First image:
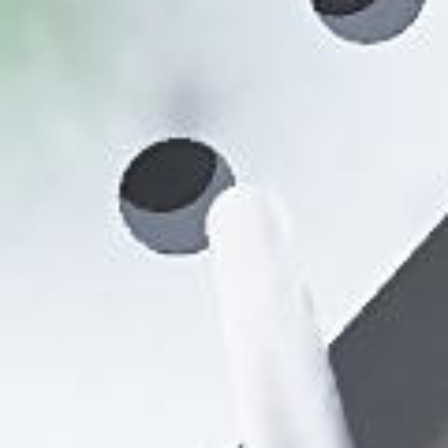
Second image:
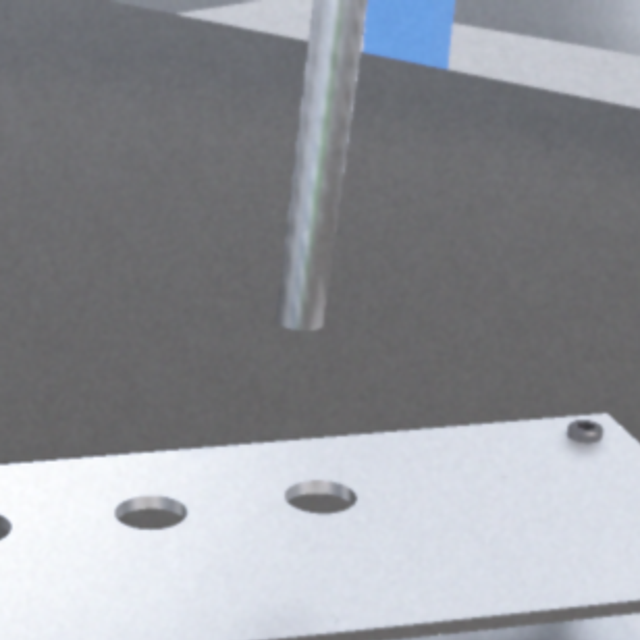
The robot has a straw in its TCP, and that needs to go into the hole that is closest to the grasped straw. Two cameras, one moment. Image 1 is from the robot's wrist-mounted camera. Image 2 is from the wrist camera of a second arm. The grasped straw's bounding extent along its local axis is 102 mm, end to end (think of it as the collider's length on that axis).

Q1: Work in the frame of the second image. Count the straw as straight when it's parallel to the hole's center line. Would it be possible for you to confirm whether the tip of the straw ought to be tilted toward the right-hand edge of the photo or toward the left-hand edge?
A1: It ought to be tilted toward the right-hand edge.
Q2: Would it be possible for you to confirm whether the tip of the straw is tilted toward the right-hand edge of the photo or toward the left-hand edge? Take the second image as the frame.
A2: It is tilted toward the left-hand edge.
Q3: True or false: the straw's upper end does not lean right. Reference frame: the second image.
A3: false
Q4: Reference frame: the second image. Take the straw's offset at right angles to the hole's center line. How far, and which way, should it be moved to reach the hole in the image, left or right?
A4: 3 mm right
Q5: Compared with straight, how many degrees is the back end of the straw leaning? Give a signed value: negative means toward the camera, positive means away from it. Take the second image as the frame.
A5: +3°
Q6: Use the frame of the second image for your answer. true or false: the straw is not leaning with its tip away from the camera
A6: true
